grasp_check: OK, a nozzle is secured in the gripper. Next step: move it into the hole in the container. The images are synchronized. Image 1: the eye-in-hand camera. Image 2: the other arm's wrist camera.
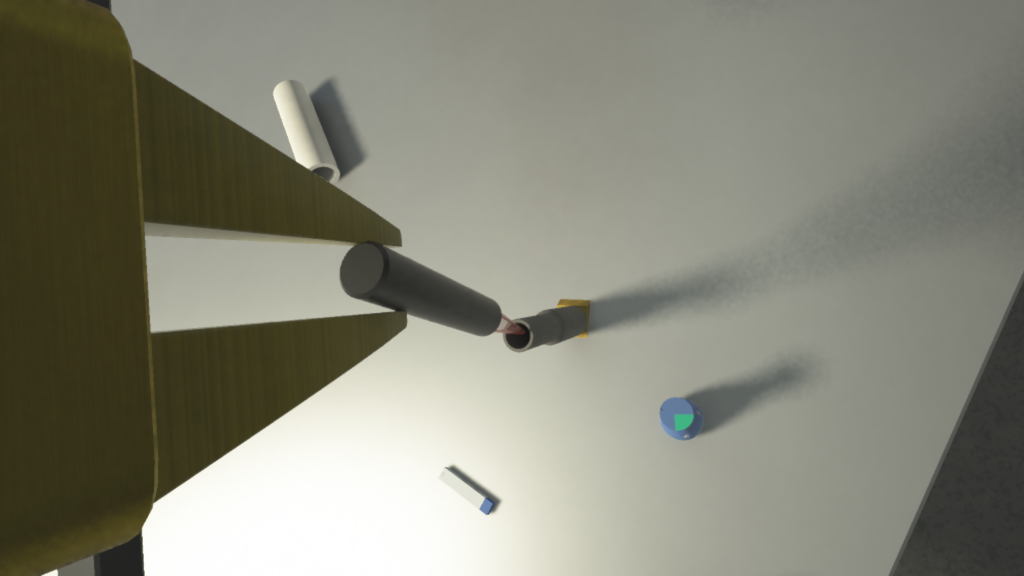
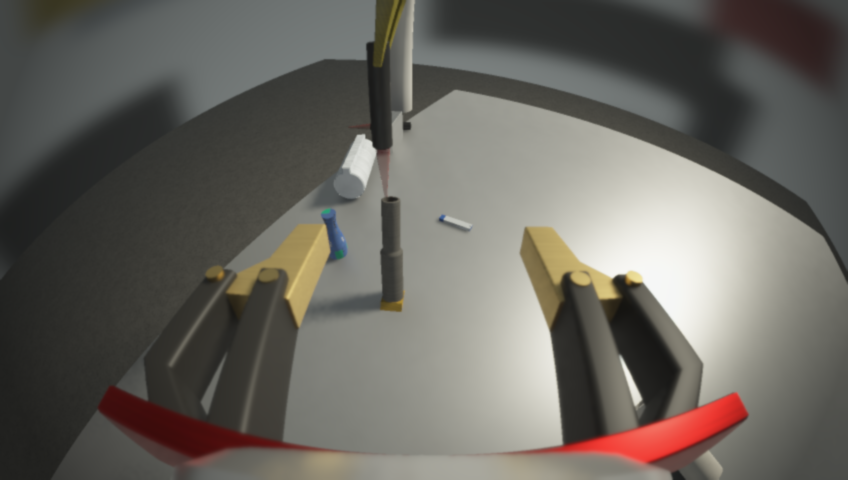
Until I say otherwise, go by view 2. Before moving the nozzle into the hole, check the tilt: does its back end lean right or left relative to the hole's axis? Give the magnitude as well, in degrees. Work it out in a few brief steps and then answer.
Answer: Tip at (385, 196)
50 mm back along its center line: (381, 133)
If it were straight, that would be at (385, 129)
The difference has a component of 3.1 px left
At about 1.48 px/mm, that's 3.1 / 1.48 = 2.1 mm
Its back end leans asin(2.1 / 50) = 2° that way, so its tip points right
Answer: Left, 2°

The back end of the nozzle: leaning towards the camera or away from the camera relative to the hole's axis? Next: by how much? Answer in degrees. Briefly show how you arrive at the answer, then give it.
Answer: If it were straight, the nozzle would be seen about 71° from end-on
It's seen about 58° from end-on
Its back end leans 71 - 58 = 13° towards the camera, so its tip points away from the camera
Answer: Towards, 13°
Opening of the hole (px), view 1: (517, 335)
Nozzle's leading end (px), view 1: (522, 332)
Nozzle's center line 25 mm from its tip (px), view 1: (500, 323)
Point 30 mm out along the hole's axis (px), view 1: (489, 343)
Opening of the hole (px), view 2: (390, 199)
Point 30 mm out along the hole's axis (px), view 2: (390, 160)
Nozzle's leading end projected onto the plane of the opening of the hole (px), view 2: (385, 199)
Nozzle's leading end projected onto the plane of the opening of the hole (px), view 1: (524, 331)

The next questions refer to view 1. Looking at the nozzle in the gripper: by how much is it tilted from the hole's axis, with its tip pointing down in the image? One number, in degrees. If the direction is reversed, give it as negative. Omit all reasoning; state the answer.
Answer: 12

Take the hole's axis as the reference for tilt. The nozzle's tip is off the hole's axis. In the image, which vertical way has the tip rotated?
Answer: Down
